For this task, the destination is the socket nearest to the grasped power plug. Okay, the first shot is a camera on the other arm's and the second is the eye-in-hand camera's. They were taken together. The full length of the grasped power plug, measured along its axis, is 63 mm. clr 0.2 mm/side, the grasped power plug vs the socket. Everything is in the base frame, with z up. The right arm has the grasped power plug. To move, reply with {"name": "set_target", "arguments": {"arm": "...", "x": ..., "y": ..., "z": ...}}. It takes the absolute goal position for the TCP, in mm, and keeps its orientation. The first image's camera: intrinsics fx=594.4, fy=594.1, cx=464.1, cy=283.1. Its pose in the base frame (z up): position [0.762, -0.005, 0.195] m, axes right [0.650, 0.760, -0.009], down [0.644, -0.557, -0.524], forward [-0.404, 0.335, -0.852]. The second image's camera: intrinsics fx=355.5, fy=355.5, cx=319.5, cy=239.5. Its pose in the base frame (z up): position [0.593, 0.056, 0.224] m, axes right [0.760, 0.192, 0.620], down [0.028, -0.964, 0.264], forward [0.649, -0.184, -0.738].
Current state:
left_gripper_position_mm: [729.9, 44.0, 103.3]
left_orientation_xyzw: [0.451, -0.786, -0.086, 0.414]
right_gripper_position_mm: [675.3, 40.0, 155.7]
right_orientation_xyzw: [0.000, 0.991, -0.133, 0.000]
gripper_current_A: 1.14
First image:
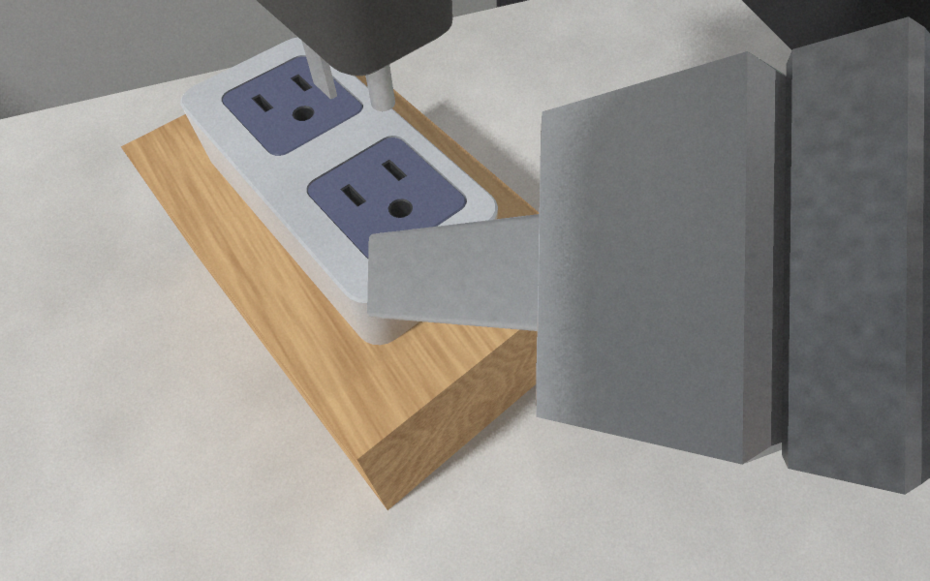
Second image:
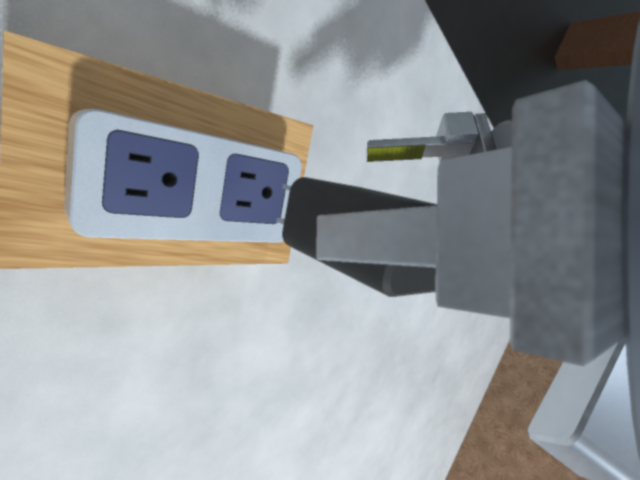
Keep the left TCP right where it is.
{"name": "set_target", "arguments": {"arm": "left", "x": 729.9, "y": 44.0, "z": 103.3}}
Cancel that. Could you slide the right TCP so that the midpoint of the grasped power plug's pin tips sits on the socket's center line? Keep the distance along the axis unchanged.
{"name": "set_target", "arguments": {"arm": "right", "x": 675.2, "y": 40.1, "z": 155.7}}
